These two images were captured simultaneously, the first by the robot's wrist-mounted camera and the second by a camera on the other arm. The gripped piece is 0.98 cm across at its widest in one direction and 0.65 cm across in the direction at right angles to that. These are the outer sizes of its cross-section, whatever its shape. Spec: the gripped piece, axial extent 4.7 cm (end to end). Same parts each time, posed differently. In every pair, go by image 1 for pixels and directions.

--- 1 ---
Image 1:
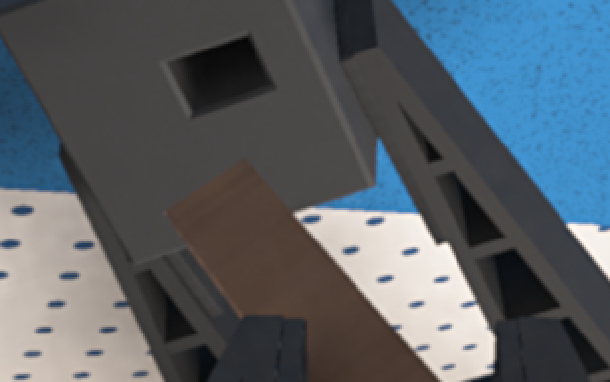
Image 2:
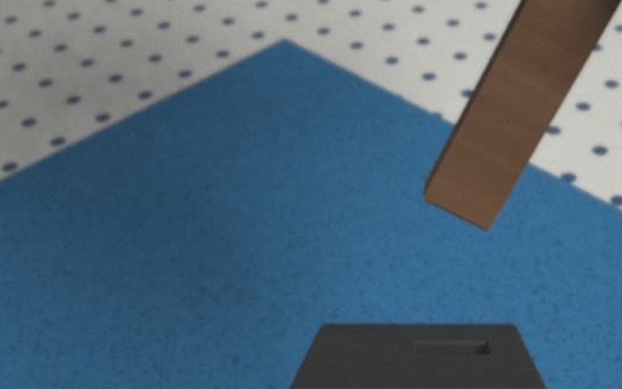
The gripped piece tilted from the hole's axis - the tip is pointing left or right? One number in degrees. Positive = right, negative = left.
-30
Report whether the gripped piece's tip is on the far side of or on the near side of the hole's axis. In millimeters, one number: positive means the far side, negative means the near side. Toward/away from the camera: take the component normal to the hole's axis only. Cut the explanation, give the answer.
4
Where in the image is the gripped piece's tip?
x=216, y=203

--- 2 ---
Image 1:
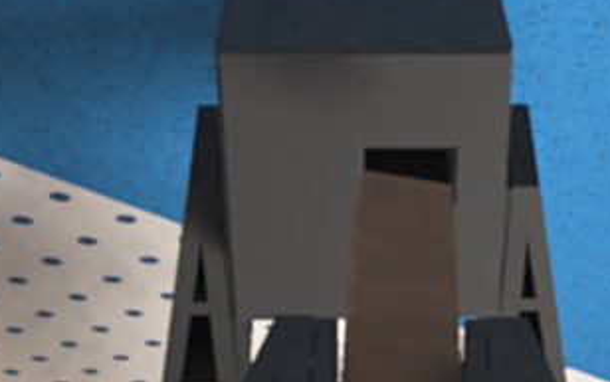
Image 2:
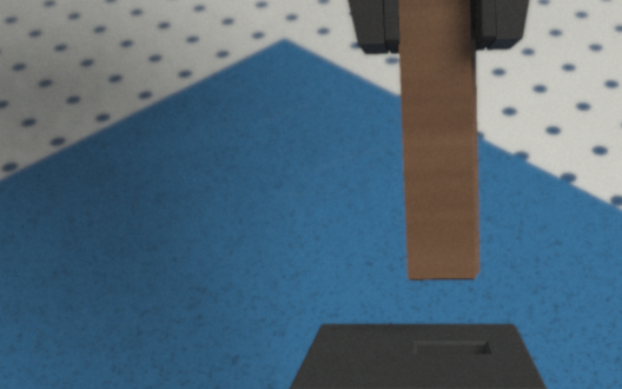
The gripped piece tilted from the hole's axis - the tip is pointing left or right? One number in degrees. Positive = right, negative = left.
2
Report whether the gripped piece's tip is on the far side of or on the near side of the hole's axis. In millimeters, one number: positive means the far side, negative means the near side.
-3
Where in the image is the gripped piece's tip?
x=401, y=202

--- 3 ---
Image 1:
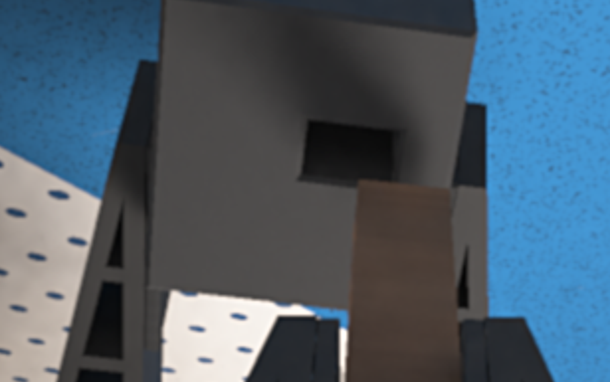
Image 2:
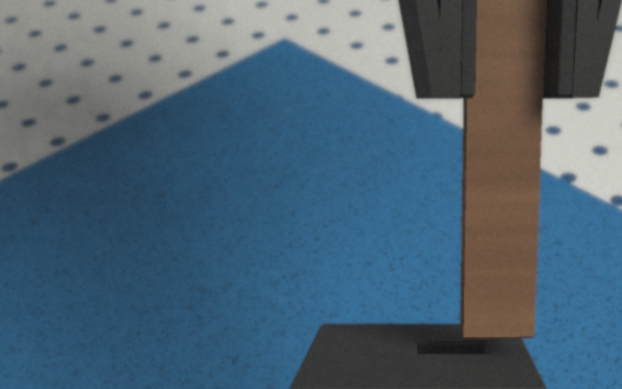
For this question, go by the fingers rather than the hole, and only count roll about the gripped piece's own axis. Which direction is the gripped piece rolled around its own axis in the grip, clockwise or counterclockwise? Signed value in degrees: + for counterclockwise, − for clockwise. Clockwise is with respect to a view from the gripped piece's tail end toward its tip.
-6
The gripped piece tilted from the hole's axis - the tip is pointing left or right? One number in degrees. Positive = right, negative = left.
0
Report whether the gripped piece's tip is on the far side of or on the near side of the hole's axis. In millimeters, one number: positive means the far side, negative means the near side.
5
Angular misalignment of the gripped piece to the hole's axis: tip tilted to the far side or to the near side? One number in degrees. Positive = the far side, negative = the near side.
0
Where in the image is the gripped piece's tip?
x=401, y=208

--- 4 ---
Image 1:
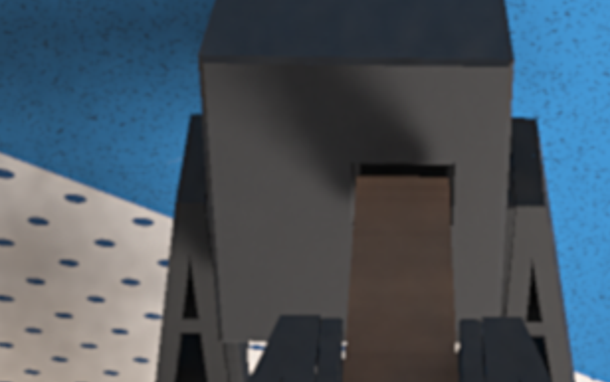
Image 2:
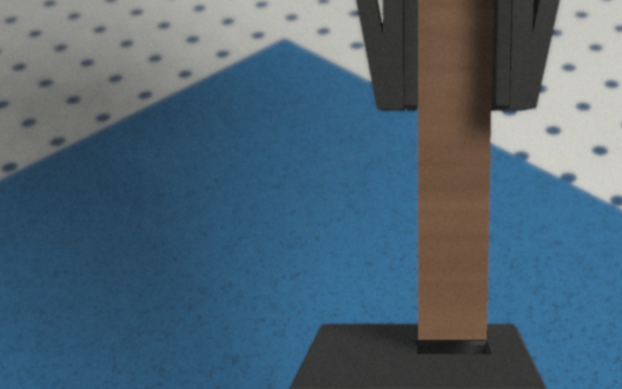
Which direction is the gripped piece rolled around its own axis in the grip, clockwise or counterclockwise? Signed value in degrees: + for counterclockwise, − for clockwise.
0
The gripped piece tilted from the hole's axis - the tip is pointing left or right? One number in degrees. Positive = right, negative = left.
0
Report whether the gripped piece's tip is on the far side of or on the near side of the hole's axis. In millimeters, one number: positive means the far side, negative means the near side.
0
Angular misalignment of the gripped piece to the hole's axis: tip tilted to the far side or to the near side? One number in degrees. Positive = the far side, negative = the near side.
0
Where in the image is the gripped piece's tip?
x=402, y=202

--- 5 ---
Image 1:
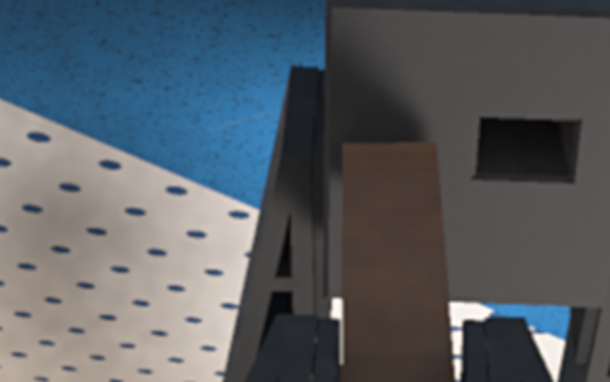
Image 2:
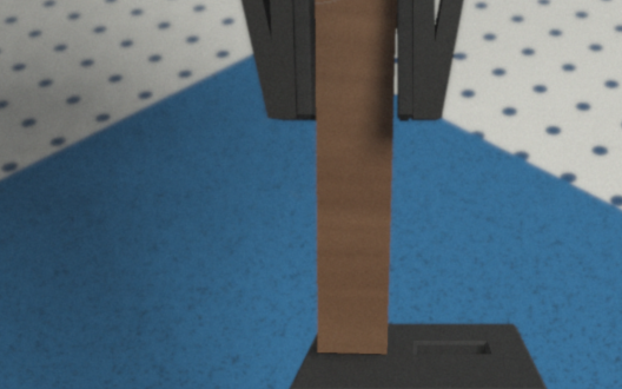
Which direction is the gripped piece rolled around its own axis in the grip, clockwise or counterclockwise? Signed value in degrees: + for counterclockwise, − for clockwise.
0
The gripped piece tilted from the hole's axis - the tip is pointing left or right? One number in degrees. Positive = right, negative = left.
-1
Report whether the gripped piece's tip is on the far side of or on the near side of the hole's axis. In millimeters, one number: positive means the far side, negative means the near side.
1
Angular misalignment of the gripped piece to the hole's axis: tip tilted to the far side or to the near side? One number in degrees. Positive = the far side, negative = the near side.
-8
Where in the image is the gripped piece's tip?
x=389, y=165

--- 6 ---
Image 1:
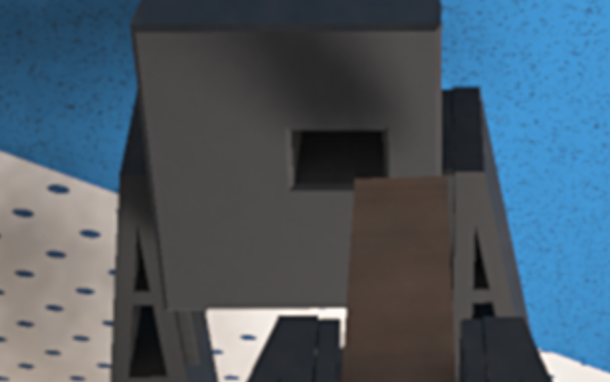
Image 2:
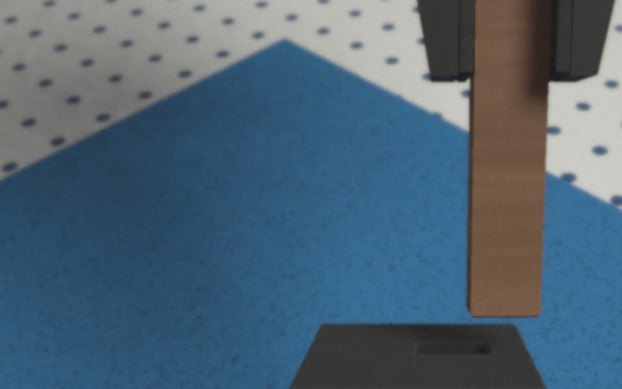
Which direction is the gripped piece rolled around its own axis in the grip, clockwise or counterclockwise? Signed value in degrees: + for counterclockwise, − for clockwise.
3
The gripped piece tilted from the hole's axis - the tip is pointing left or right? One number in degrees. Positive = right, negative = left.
0
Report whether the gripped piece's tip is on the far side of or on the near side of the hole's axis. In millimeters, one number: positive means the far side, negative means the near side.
2
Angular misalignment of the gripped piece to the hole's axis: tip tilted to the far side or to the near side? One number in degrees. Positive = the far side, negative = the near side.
0
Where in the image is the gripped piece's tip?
x=402, y=202
